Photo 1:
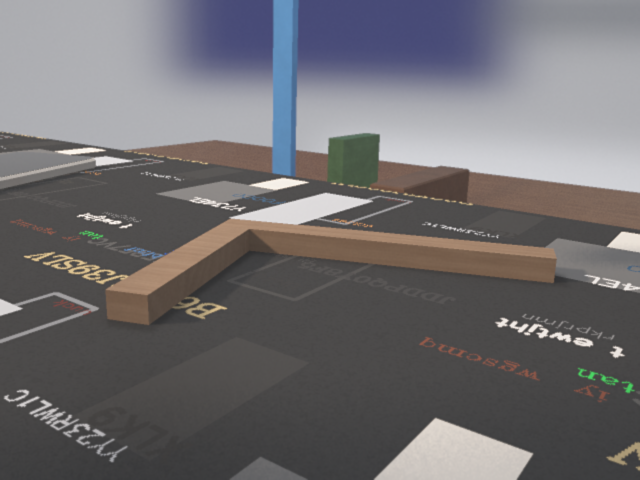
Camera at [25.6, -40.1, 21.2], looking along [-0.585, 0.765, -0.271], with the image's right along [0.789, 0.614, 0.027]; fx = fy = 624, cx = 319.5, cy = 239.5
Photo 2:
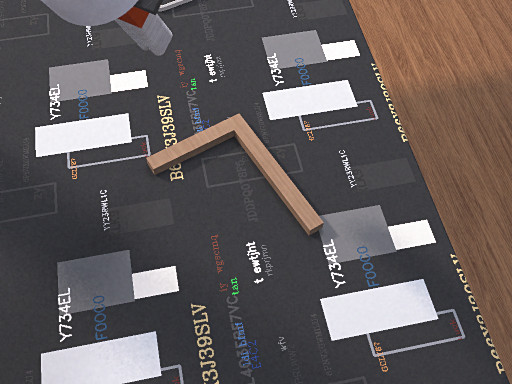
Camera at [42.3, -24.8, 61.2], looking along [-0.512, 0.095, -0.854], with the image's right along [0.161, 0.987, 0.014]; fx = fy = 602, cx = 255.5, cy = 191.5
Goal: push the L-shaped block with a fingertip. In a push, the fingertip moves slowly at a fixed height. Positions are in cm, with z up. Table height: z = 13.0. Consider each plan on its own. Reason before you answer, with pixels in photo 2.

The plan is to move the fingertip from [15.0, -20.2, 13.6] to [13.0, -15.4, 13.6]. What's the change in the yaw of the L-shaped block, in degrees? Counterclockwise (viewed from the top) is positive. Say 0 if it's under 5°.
Center of mass: [241, 161]
Path: [251, 204] to [298, 179]
Looking along the push, its line passes 4.5 cm right of the center of mass.
Pushing on the right turns it counterclockwise.
Answer: 20

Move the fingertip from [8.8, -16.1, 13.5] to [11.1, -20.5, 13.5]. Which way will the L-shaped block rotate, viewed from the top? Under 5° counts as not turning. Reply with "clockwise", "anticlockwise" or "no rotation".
Center of mass: [241, 161]
Path: [282, 145] to [241, 170]
Looking along the push, its line passes 0.8 cm left of the center of mass.
Pushing on the left turns it clockwise.
Answer: clockwise

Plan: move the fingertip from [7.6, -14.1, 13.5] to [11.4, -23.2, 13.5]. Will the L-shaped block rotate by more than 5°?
Center of mass: [241, 161]
Path: [299, 132] to [213, 176]
The line of the push goes through the center of mass.
That leaves almost no lever to turn it.
Answer: No

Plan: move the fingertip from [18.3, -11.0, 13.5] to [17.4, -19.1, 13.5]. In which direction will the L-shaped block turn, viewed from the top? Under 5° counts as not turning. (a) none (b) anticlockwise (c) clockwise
Center of mass: [241, 161]
Path: [357, 223] to [266, 226]
Looking along the push, its line passes 7.0 cm left of the center of mass.
Pushing on the left turns it clockwise.
Answer: c

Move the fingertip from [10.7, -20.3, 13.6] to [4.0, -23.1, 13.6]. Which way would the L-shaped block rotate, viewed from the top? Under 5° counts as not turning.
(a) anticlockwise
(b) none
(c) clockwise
Center of mass: [241, 161]
Path: [242, 166] to [204, 115]
Looking along the push, its line passes 0.2 cm left of the center of mass.
That leaves almost no lever to turn it.
Answer: b
